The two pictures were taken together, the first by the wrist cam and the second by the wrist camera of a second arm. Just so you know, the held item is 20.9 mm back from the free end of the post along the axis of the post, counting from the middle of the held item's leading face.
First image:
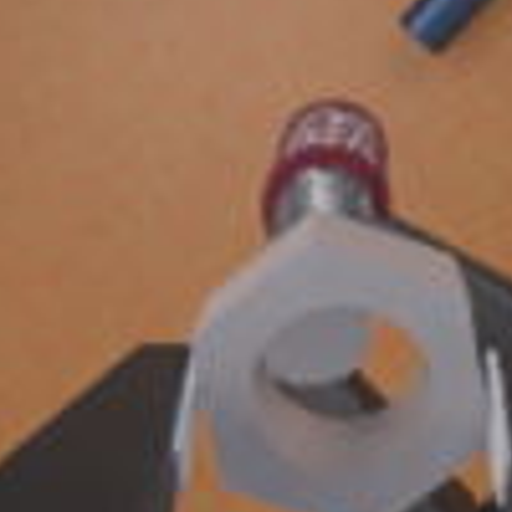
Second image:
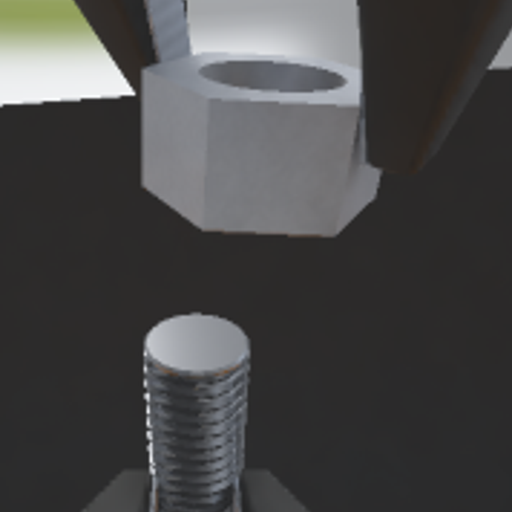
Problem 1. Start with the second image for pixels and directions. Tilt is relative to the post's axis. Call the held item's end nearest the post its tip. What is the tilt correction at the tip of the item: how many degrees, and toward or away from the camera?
2° away from the camera
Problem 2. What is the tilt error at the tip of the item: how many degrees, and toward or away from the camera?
2° toward the camera
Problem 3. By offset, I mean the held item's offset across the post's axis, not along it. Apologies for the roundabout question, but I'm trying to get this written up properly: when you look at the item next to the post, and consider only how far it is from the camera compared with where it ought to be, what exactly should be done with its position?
Move it closer to the camera
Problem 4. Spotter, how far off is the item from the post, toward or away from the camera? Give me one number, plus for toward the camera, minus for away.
-2.7 mm
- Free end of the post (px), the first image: (309, 331)
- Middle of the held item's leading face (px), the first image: (342, 343)
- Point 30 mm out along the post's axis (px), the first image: (293, 444)
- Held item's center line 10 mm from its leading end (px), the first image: (341, 378)
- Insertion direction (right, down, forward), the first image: [0.05, -0.26, 0.96]
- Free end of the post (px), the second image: (196, 341)
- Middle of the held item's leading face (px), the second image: (259, 193)
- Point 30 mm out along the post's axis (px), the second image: (196, 123)
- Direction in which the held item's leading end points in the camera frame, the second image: [-0.05, 0.79, 0.61]
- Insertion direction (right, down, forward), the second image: [0.00, 0.78, 0.63]
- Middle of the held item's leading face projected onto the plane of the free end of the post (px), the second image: (250, 332)
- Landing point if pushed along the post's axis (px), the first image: (345, 278)
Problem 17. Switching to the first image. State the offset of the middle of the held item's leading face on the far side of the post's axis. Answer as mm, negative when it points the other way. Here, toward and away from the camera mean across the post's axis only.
-7.3
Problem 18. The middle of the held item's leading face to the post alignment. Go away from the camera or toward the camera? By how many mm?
Away, 7.3 mm
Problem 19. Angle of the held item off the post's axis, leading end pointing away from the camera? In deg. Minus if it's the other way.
3
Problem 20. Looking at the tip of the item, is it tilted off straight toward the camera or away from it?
Away
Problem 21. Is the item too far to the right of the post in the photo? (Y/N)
Y
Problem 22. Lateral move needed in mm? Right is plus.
-3.9 mm
